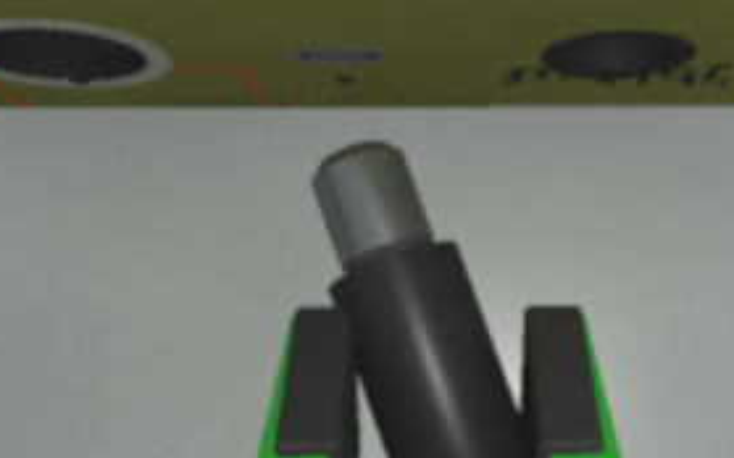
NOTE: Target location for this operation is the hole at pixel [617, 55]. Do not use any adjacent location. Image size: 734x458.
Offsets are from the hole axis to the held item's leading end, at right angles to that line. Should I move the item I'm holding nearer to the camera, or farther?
I should move it nearer.
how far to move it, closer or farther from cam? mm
closer, 7.5 mm
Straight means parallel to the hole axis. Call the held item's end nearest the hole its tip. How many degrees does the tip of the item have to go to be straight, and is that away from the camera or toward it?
2°, toward the camera
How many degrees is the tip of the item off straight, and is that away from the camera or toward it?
2°, away from the camera
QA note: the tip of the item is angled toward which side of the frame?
Left
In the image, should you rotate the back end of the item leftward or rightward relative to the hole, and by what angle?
Leftward, 19°
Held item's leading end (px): [352, 155]
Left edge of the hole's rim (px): [564, 56]
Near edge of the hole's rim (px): [623, 38]
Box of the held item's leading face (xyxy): [320, 140, 384, 169]
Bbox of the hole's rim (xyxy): [564, 38, 671, 71]
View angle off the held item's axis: 74°
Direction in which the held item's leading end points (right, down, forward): [-0.34, -0.93, 0.14]
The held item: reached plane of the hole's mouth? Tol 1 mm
No
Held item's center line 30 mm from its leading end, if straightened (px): [352, 416]
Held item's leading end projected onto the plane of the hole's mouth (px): [352, 78]
